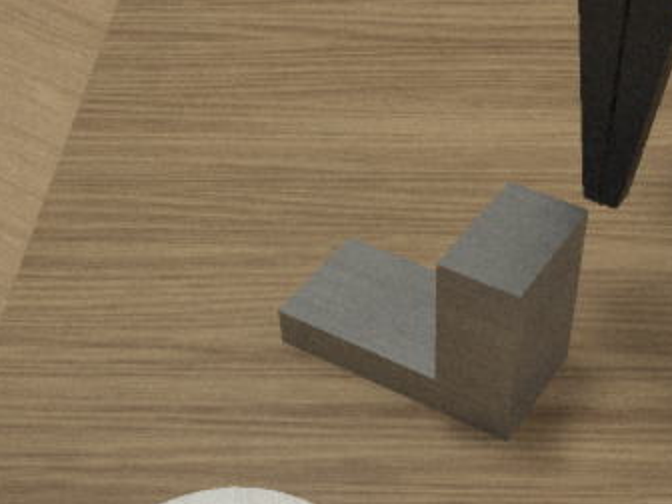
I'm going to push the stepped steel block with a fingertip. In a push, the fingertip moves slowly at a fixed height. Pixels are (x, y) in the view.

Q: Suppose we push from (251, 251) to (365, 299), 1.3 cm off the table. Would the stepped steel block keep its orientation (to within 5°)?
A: Yes
